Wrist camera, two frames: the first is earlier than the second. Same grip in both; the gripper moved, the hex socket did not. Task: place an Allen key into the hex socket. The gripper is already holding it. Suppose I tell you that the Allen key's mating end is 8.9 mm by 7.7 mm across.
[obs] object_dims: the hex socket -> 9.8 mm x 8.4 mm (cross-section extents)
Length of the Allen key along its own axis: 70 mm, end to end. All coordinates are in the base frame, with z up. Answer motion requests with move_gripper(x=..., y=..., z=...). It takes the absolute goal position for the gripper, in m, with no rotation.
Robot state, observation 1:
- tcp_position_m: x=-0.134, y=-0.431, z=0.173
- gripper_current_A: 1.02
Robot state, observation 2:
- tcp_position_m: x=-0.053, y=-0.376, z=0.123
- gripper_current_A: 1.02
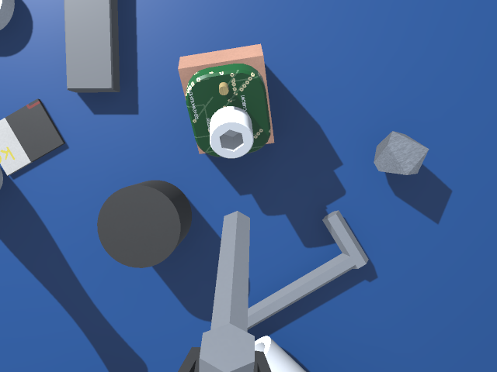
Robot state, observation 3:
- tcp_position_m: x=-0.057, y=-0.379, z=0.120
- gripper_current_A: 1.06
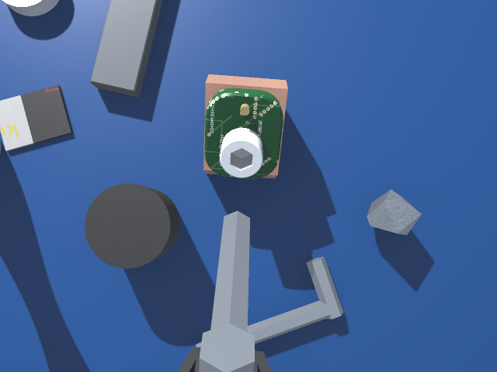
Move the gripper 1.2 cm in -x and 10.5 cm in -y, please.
move_gripper(x=-0.069, y=-0.484, z=0.120)
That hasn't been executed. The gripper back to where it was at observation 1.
move_gripper(x=-0.134, y=-0.431, z=0.173)
